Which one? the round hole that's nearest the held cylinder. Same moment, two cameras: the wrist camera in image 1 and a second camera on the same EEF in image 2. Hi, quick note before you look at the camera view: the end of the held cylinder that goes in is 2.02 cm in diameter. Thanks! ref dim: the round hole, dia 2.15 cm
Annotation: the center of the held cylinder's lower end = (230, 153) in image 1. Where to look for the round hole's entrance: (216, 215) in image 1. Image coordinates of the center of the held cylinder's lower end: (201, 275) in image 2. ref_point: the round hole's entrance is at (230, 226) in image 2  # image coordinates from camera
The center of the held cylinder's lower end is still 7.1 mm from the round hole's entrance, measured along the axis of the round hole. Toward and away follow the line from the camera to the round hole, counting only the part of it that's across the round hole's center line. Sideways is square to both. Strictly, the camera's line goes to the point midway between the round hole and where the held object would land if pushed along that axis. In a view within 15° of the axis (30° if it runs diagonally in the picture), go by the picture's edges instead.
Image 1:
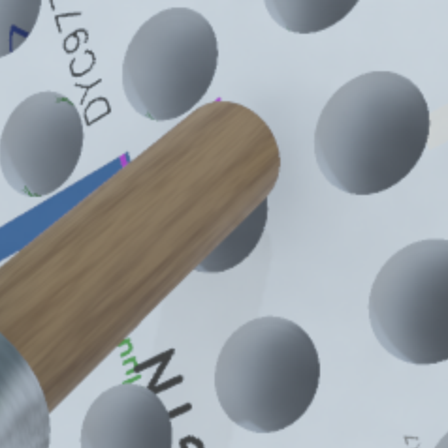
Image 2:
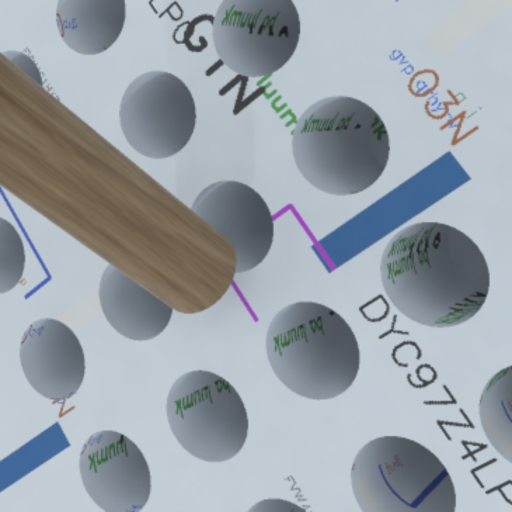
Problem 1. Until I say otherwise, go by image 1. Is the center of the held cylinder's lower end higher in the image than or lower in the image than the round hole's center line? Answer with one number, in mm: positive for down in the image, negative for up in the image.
-11
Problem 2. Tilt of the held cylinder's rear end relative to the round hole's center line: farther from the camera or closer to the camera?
closer
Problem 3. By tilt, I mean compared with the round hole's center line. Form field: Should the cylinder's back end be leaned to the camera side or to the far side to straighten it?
The back end should be leaned 18° to the far side.
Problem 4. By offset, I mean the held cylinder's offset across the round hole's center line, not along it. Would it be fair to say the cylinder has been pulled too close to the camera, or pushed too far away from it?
pulled
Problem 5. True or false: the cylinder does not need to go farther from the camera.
False
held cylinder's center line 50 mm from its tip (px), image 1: (103, 268)
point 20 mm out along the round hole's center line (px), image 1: (161, 193)
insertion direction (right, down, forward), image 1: [0.57, 0.00, 0.82]
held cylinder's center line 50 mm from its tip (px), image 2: (64, 169)
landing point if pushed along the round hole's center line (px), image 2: (215, 270)
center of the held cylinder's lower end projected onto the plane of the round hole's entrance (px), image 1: (249, 162)
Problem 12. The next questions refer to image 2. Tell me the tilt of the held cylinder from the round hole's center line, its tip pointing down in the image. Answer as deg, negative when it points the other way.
34
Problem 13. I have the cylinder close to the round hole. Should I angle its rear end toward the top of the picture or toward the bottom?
Bottom
